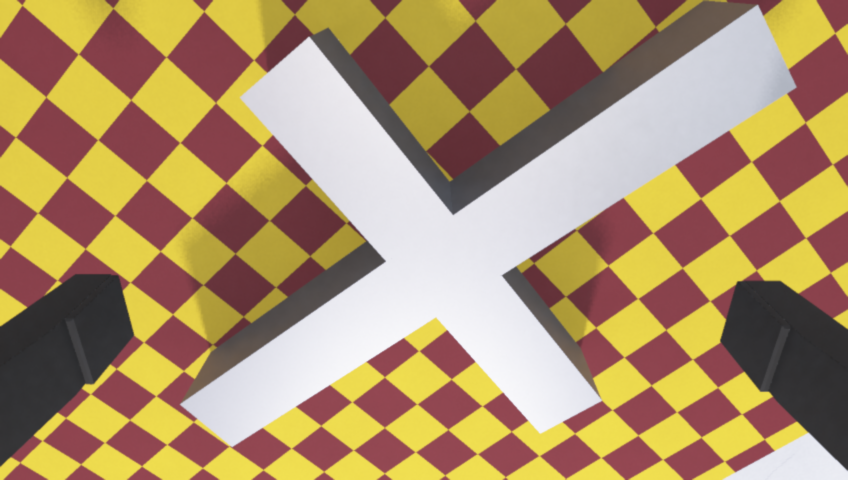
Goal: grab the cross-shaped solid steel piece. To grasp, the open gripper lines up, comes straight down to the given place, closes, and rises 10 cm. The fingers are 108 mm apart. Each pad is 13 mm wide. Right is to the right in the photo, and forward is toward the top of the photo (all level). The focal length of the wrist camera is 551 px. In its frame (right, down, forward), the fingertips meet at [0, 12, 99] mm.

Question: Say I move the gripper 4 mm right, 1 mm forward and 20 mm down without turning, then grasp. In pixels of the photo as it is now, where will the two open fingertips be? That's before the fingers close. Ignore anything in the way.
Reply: [190, 249] and [701, 254]

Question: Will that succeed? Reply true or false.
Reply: true

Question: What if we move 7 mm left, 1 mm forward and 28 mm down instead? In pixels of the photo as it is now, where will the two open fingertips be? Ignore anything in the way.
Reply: [158, 235] and [638, 240]

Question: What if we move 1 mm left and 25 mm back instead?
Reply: [150, 413] and [690, 419]
